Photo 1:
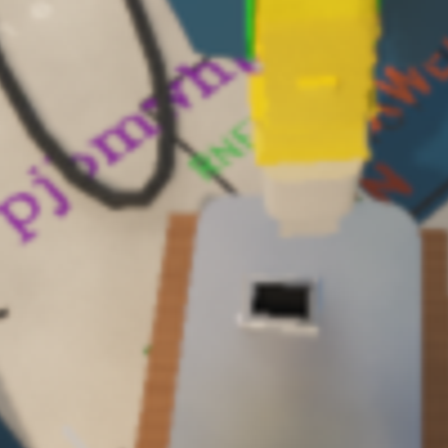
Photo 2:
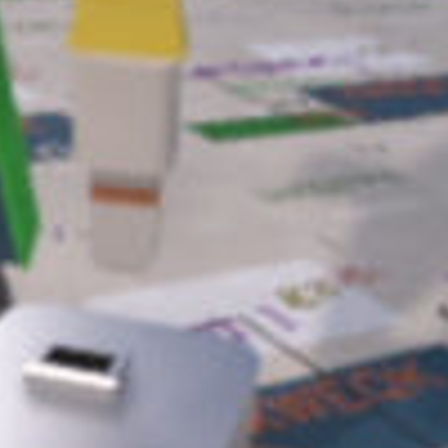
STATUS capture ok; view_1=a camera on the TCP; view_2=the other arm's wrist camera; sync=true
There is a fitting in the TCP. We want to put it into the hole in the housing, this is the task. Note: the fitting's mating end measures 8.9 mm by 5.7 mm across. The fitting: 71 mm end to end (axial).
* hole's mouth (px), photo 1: (280,300)
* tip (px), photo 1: (307,224)
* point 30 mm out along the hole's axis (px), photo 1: (283,206)
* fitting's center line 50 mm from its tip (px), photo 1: (312,79)
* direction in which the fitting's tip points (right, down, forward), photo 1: [0.07, 0.35, 0.93]
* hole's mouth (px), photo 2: (79,359)
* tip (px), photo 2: (124,265)
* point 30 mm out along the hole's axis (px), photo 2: (92,150)
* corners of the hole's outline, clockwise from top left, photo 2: (52,343), (118,356), (106,375), (38,363)
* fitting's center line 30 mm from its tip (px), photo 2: (127,63)
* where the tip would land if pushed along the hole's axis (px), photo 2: (119,339)
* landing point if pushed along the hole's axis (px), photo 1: (305,258)

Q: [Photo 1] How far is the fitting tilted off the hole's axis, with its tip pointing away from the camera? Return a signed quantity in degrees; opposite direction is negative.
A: 11.3

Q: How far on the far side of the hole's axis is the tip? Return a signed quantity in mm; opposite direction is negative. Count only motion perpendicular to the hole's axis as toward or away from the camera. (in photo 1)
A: 8

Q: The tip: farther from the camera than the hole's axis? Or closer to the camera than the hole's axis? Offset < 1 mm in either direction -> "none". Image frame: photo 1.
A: farther

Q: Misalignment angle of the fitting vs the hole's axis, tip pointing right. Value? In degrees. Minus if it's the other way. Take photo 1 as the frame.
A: 0.9

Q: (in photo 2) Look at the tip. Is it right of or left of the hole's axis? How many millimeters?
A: right, 5 mm

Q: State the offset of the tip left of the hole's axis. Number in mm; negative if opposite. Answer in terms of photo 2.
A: -5
